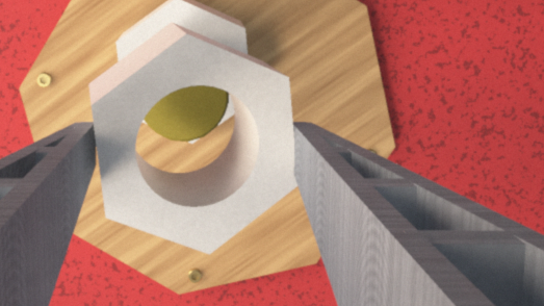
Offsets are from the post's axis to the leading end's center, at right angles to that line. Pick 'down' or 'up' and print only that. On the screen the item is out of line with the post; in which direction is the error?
down
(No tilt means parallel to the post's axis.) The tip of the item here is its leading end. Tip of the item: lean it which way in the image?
Right
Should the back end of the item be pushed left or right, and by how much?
Left, 10°
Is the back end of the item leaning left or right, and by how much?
Right, 10°
